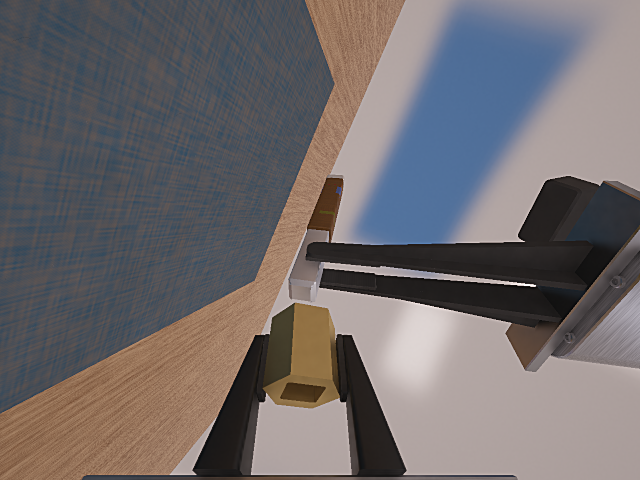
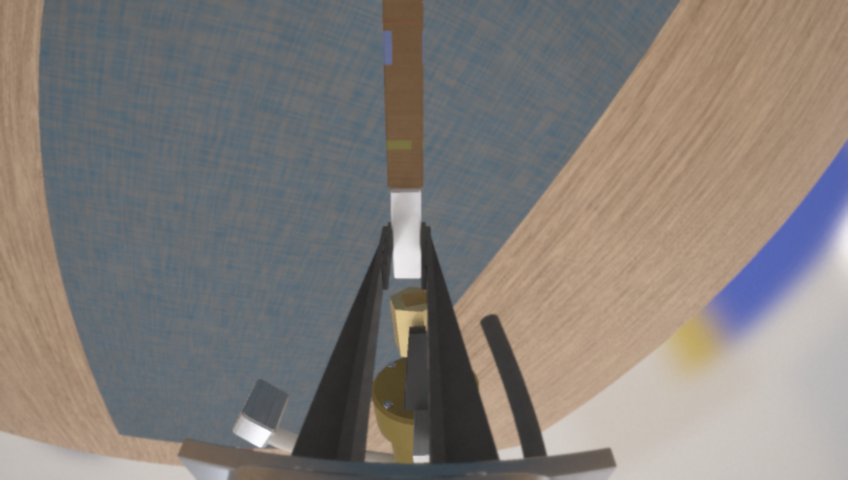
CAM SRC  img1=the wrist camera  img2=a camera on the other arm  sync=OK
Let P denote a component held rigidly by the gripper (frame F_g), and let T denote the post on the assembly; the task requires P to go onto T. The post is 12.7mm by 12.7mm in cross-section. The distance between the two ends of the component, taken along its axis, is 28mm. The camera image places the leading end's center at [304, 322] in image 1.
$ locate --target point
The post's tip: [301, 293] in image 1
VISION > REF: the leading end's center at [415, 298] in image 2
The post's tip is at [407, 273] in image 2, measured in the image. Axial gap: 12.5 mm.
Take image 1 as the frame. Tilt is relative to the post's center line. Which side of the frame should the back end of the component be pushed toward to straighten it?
Left
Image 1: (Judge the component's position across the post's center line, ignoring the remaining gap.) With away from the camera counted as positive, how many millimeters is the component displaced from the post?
2.7 mm
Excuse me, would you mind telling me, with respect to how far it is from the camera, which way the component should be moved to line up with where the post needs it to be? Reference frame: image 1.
Nearer the camera
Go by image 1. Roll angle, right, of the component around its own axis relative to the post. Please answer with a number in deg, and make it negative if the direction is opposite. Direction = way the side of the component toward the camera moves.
16
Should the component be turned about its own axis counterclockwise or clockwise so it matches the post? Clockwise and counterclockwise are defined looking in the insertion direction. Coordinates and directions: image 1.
counterclockwise
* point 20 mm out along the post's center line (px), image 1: [290, 329]
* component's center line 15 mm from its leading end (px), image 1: [303, 356]
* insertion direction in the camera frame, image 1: [0.19, -0.55, 0.81]
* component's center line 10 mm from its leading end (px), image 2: [417, 315]
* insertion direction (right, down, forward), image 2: [0.00, -0.85, -0.53]
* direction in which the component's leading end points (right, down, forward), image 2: [-0.07, -0.93, -0.36]
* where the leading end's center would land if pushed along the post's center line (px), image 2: [415, 278]
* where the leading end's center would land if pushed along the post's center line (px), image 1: [309, 300]
